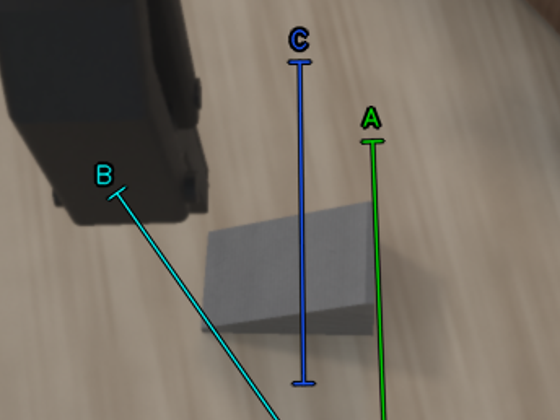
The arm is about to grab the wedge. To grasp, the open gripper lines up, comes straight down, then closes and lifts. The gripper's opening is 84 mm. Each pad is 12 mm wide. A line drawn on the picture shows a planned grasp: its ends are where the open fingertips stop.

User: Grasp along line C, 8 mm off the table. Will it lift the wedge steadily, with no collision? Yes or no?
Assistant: Yes
